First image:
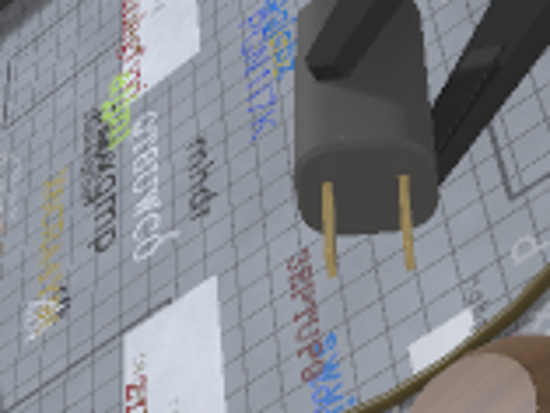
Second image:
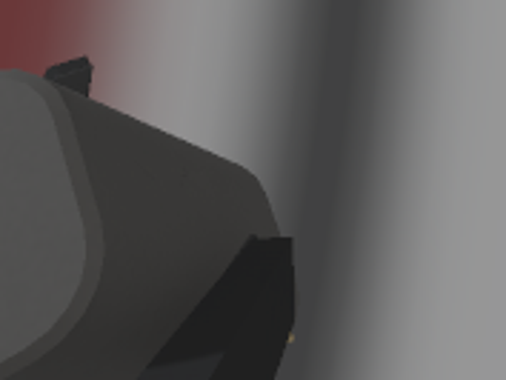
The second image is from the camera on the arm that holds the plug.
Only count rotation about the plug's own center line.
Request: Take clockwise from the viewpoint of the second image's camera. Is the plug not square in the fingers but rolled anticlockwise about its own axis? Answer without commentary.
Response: Yes
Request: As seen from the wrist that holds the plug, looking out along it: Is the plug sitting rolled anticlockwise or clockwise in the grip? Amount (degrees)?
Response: 26.4 deg anticlockwise
